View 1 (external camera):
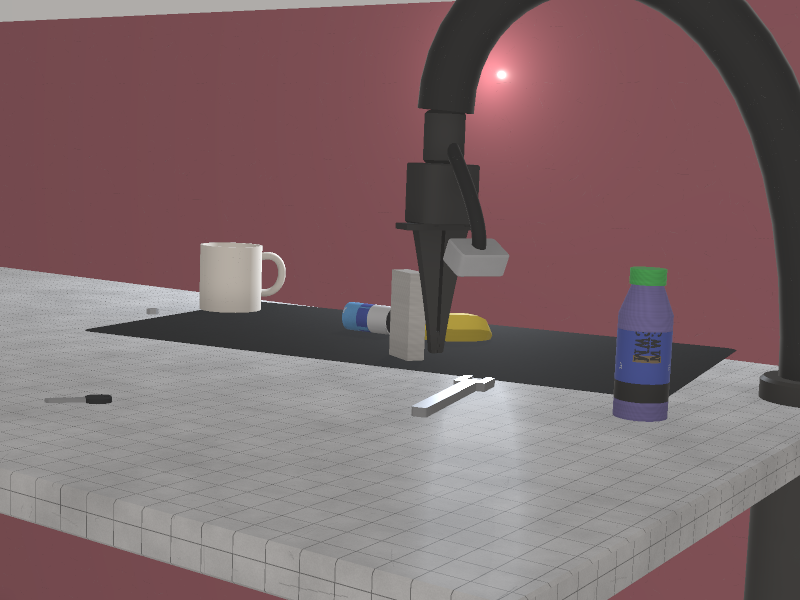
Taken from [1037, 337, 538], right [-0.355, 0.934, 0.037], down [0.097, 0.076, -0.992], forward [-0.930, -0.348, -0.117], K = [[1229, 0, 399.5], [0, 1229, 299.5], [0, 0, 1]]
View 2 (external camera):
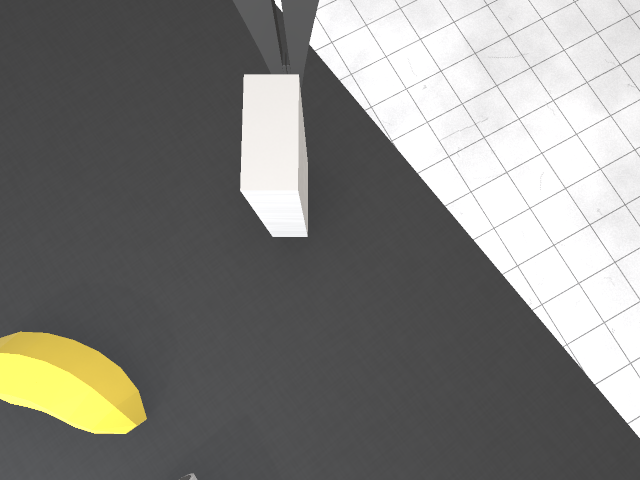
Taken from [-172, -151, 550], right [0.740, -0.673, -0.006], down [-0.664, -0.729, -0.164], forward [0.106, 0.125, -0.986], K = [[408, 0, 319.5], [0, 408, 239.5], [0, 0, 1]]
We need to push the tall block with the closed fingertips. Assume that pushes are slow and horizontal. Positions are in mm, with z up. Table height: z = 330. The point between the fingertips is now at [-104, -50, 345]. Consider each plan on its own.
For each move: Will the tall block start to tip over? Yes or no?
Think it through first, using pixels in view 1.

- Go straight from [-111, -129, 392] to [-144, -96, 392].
Center of mass: [407, 314]
Path: [366, 298] to [407, 297]
The push is 62 mm up, and the edge of the base is 10 mm past the center of mass.
Tipping takes table friction over about 0.2, and most tables have more.
Answer: Yes

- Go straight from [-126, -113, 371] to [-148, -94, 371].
Center of mass: [407, 314]
Path: [385, 318] to [410, 318]
The push is 41 mm up, and the edge of the base is 10 mm past the center of mass.
Tipping takes table friction over about 0.2, and most tables have more.
Answer: Yes
